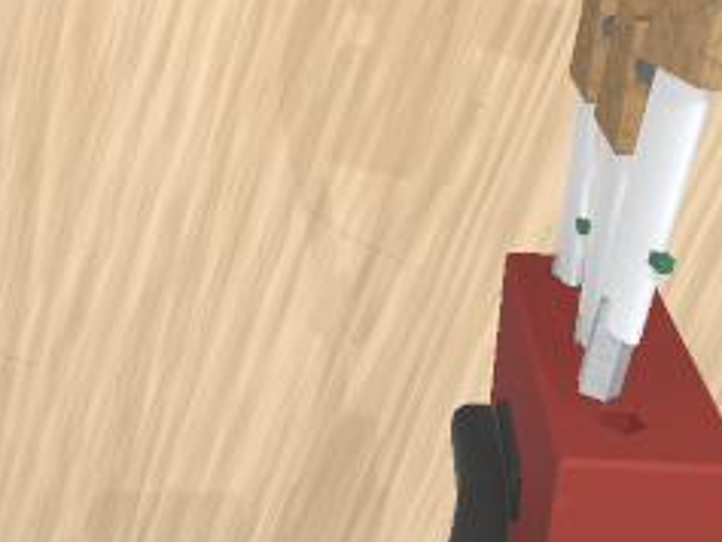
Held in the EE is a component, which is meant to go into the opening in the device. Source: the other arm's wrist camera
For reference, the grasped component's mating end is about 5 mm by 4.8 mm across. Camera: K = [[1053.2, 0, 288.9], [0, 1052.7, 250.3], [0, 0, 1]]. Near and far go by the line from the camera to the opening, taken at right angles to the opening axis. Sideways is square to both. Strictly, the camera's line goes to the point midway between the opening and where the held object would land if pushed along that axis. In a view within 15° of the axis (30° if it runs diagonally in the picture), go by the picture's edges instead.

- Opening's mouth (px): (621, 420)
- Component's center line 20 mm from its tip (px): (640, 232)
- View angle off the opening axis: 57°
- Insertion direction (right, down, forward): [-0.01, 0.90, 0.43]
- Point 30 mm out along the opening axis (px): (661, 188)
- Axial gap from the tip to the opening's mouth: 4.9 mm
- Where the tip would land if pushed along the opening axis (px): (590, 424)
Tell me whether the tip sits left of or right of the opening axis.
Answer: Left
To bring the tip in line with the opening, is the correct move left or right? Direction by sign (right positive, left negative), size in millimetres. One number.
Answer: 3.4
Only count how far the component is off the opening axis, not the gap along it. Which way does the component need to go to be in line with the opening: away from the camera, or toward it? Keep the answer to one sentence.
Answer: It needs to go away from the camera.
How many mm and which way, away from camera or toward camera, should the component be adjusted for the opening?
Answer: 2.3 mm away from the camera.
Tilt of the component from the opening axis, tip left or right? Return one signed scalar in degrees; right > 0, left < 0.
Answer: -6
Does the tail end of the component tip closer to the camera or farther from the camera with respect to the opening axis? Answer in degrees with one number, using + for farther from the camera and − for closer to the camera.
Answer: 6
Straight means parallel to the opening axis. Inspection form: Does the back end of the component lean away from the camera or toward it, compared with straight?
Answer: The back end leans 6° away from the camera.
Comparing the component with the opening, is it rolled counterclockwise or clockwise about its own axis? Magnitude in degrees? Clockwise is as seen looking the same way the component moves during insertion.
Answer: Hard to tell from this view: probably between 3° counterclockwise and 34° counterclockwise. A closer look or another angle would help.
